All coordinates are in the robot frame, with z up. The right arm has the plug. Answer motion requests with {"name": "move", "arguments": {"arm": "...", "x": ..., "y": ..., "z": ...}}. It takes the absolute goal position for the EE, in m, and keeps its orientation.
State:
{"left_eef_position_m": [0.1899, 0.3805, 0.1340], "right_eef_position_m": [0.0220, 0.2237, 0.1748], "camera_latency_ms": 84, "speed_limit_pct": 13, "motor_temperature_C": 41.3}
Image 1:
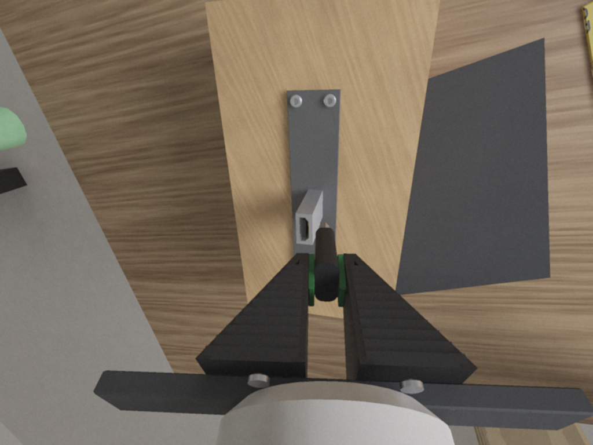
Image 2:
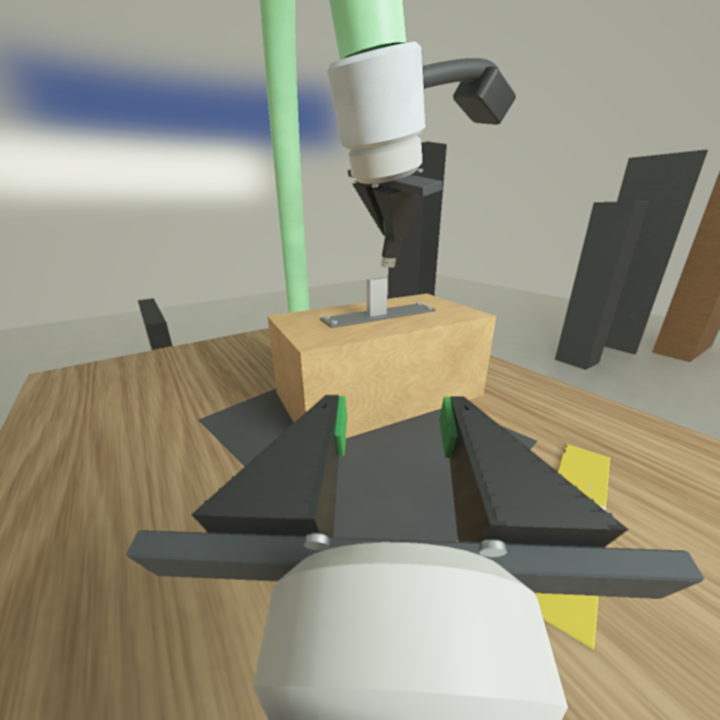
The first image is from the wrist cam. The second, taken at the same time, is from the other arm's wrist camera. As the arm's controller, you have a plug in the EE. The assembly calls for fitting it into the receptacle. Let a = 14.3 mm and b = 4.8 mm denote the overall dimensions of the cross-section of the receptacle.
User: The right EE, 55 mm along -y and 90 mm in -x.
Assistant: {"name": "move", "arguments": {"arm": "right", "x": -0.0680, "y": 0.1687, "z": 0.1748}}
